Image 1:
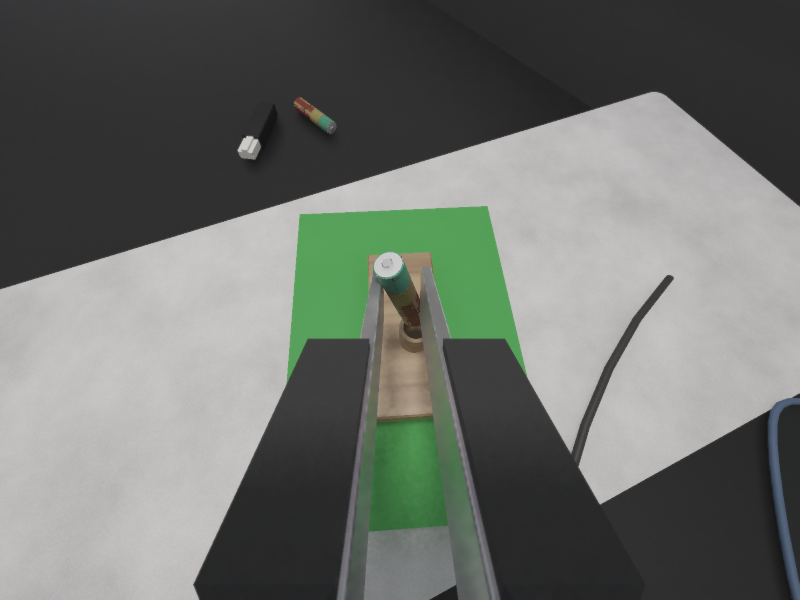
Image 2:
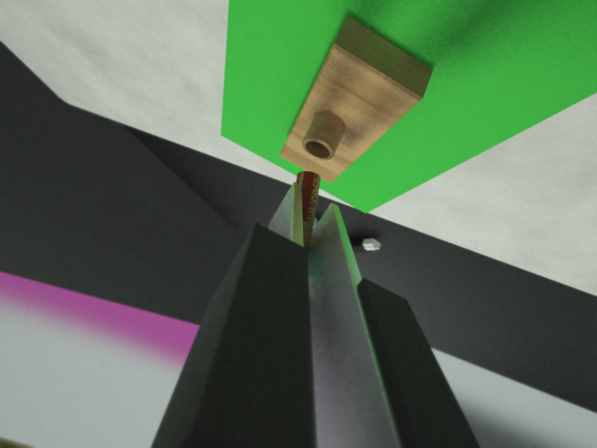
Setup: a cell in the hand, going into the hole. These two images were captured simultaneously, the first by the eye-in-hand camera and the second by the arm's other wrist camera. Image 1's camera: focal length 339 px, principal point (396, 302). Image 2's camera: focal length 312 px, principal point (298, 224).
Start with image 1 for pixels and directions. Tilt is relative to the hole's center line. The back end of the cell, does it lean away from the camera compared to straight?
No

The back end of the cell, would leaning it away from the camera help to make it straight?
Yes

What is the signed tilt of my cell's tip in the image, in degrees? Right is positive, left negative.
14°

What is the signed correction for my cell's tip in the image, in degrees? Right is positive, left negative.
-14°

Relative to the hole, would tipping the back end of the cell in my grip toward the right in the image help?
Yes

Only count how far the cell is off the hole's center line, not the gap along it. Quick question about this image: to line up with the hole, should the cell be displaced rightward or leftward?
It should be displaced rightward.
